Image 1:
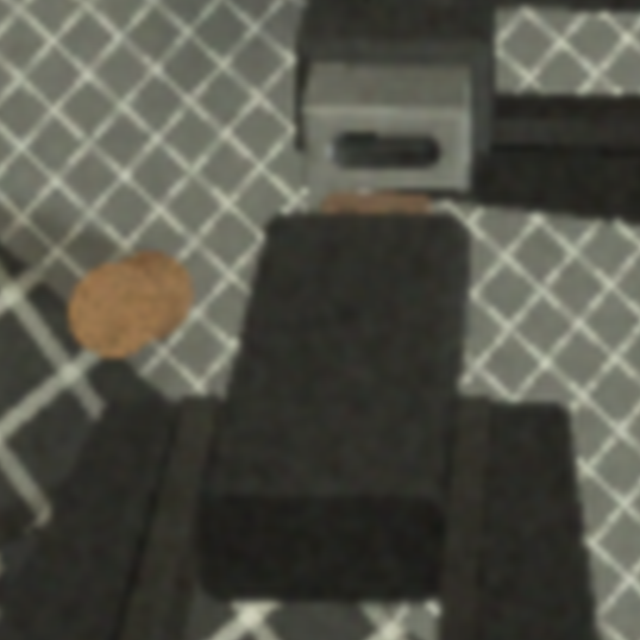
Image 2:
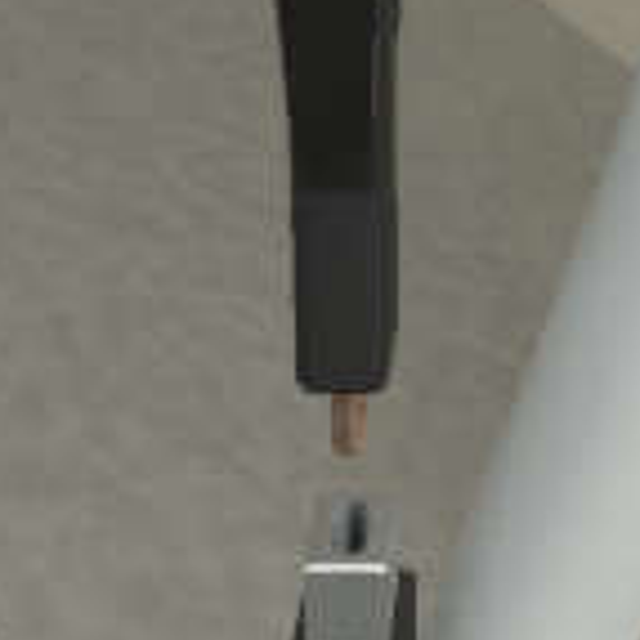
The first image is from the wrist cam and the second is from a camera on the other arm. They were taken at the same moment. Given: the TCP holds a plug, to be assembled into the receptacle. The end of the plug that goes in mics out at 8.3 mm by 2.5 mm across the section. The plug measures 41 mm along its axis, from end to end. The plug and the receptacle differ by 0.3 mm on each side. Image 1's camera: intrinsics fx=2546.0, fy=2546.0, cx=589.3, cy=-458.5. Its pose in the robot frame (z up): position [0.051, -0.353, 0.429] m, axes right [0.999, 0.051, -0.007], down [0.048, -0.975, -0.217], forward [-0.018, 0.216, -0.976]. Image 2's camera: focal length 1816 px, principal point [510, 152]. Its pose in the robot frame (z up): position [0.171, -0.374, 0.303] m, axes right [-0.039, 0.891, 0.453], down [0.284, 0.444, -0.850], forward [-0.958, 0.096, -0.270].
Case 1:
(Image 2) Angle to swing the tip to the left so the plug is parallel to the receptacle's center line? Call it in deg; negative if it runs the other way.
0
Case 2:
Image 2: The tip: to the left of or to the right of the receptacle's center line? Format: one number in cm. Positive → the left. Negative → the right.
0.0
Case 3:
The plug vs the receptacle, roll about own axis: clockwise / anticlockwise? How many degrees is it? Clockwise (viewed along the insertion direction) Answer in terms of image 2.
0 degrees
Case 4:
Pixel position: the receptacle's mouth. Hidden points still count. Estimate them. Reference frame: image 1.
[384, 151]
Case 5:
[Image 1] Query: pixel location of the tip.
[375, 206]
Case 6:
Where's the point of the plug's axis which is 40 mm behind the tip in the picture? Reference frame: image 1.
[322, 544]
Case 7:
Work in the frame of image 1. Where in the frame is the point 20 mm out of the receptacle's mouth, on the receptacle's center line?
[362, 286]
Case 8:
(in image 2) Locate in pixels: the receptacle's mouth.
[352, 527]
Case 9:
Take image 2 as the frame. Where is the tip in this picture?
[351, 434]
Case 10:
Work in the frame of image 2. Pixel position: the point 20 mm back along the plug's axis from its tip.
[346, 207]
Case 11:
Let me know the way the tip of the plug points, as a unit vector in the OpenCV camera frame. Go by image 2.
[-0.01, 0.95, 0.32]
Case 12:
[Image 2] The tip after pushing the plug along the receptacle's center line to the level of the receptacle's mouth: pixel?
[352, 527]
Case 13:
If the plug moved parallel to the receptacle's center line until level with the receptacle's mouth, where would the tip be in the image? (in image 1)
[384, 151]
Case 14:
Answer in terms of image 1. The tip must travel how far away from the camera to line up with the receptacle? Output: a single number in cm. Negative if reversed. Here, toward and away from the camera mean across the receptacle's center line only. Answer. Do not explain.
0.0
